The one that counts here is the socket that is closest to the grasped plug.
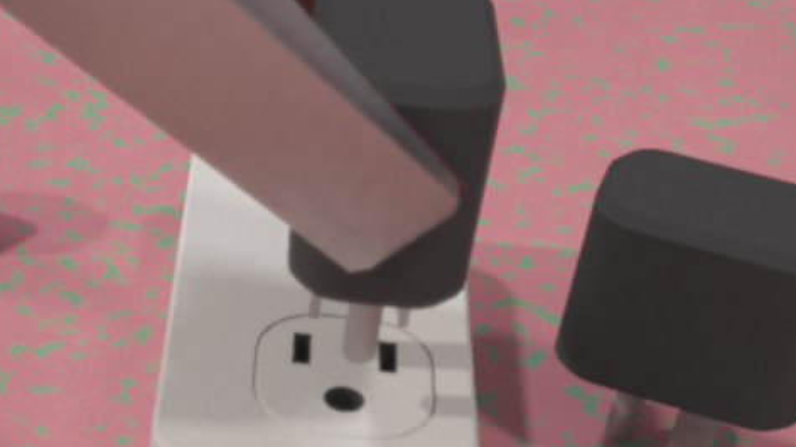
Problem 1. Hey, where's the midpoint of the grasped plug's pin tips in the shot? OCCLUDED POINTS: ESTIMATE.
[357, 332]

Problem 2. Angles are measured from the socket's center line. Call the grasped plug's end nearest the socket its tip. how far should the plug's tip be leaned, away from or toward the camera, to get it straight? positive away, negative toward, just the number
+3°

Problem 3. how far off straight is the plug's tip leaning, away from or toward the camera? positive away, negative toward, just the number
-3°

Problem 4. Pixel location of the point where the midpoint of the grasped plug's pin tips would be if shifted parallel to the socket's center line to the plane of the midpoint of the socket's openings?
[350, 374]

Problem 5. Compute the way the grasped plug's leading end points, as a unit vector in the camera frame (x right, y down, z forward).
[-0.05, 0.77, 0.63]

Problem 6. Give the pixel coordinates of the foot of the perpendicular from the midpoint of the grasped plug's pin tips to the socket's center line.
[351, 331]

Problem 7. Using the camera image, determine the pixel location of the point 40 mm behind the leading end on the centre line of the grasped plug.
[400, 72]

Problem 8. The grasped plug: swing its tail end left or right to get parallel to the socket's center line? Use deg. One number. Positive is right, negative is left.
0

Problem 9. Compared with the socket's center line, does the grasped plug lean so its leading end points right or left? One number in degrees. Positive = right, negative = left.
0

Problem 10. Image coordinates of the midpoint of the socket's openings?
[344, 374]
